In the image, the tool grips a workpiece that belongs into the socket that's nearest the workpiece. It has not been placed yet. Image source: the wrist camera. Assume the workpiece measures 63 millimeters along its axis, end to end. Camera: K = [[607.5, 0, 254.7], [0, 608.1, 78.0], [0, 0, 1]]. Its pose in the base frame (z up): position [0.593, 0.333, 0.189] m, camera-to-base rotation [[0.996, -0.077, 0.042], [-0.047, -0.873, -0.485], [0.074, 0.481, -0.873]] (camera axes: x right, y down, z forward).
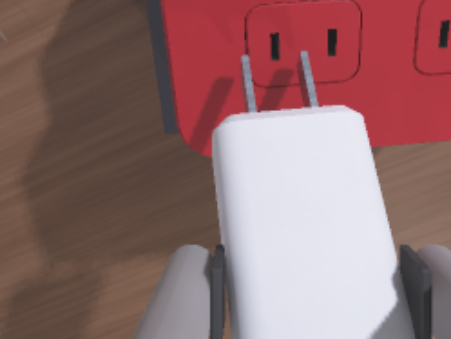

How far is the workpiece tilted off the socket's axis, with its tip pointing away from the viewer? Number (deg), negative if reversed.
-33
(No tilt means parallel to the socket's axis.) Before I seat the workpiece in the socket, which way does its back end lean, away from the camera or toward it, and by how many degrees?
Away from the camera, by 33 degrees.
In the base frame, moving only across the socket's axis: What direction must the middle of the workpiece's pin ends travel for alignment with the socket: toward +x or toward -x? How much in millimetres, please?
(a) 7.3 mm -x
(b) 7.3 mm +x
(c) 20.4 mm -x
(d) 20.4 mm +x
b
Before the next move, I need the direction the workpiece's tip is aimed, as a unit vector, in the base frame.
[-0.05, 0.54, -0.84]
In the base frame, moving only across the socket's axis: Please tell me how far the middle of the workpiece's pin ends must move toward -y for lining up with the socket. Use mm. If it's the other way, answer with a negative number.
-1.1
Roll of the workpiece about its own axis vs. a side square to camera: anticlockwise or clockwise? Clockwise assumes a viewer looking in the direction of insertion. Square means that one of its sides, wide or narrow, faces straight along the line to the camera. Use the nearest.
Clockwise
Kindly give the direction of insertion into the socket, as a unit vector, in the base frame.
[0.00, 0.00, -1.00]
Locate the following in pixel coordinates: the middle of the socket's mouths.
[303, 44]
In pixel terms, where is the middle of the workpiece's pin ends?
[272, 59]
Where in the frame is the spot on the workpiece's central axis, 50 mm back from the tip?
[313, 300]
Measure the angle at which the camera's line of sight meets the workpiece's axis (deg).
61°
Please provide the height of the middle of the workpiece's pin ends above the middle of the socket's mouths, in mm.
3.6 mm
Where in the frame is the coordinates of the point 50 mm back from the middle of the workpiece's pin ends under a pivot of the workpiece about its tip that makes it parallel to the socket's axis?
[306, 216]
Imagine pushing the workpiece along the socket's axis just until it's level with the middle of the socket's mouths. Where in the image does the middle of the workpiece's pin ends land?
[271, 52]
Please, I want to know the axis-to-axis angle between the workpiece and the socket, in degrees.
33°
